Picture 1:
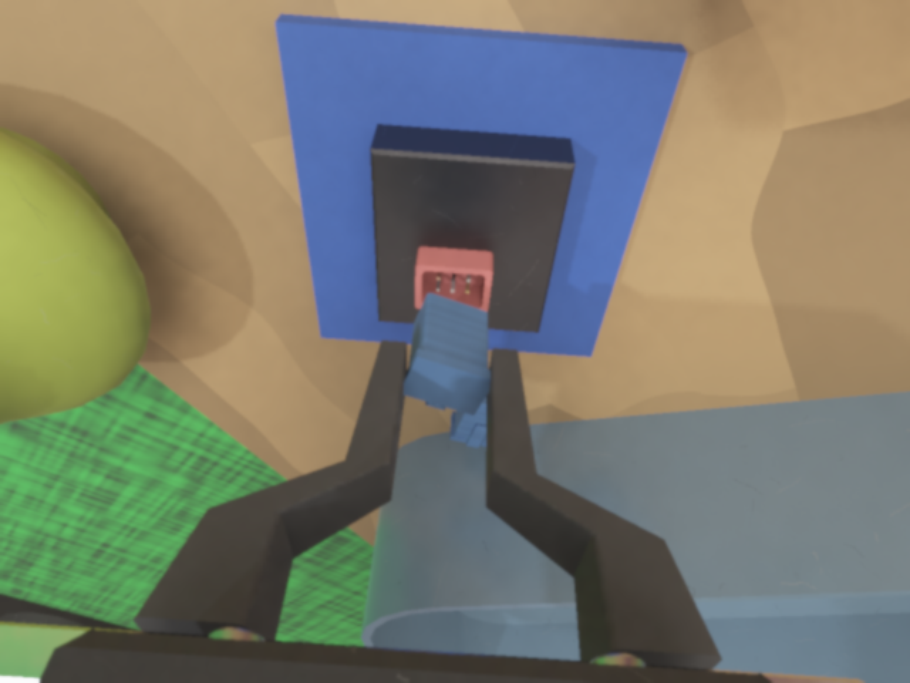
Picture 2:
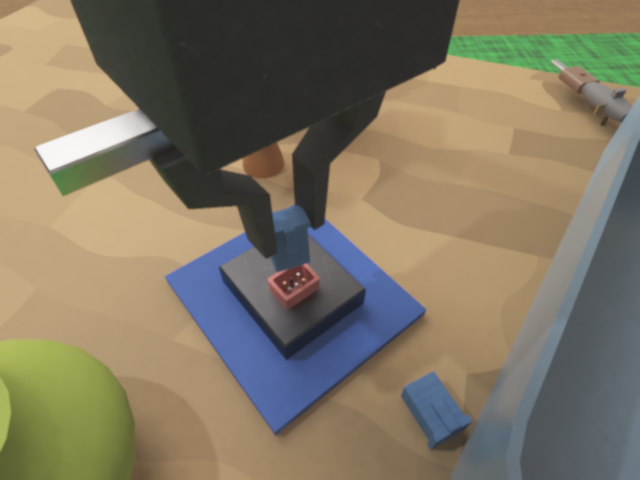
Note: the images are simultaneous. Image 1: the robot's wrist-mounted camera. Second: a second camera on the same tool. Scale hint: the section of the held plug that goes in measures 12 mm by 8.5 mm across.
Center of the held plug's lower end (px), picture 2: [289, 259]
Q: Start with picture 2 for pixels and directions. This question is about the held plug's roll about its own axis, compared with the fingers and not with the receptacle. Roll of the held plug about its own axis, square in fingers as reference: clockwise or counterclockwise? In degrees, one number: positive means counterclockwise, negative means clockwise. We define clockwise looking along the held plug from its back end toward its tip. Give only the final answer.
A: -18.2
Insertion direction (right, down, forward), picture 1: [0.04, -0.71, 0.70]
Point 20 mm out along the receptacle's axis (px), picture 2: [291, 241]
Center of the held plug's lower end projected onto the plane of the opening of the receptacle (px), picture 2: [291, 276]
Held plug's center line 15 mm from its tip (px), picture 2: [285, 226]
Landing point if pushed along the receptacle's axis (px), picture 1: [453, 284]
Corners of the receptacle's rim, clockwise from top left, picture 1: [422, 270], [485, 275], [481, 308], [421, 304]
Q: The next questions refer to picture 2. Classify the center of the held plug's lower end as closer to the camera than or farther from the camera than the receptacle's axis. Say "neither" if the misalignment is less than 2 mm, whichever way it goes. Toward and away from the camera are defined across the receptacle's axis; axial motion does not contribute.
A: neither
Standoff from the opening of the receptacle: 10 mm
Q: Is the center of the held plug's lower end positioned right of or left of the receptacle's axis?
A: Left
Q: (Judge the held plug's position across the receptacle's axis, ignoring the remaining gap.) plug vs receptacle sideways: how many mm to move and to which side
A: 1 mm, right
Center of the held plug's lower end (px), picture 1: [450, 317]
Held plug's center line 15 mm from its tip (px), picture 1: [447, 373]
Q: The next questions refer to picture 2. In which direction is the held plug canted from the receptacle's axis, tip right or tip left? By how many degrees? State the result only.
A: Right, 2.2°
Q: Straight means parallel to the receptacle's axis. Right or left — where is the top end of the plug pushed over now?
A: It is pushed over to the left.
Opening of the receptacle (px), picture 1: [452, 290]
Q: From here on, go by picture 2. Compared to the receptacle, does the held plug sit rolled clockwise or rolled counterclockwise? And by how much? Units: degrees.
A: Clockwise, 18.2°
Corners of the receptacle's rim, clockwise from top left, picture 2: [271, 279], [300, 261], [315, 277], [286, 296]
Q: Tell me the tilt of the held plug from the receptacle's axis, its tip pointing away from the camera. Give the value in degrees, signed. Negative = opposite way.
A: -4.4
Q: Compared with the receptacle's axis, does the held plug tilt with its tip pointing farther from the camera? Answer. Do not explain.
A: No
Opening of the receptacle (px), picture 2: [293, 278]
